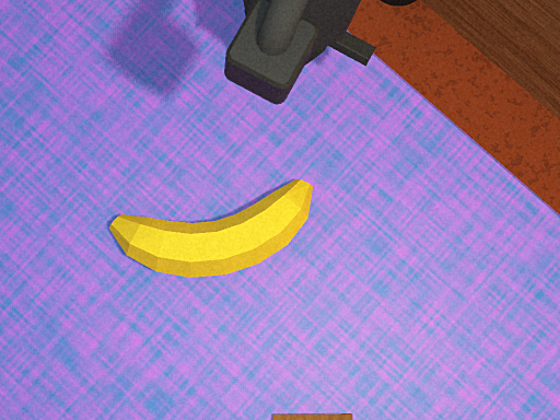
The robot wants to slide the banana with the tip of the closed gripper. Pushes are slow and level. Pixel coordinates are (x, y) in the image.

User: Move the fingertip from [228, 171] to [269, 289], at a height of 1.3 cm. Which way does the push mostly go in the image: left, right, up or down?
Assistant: down

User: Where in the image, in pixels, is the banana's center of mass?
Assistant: [217, 236]

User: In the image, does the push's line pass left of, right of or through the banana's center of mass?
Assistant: Right of it

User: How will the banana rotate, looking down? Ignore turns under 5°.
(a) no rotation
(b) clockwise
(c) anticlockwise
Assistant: b
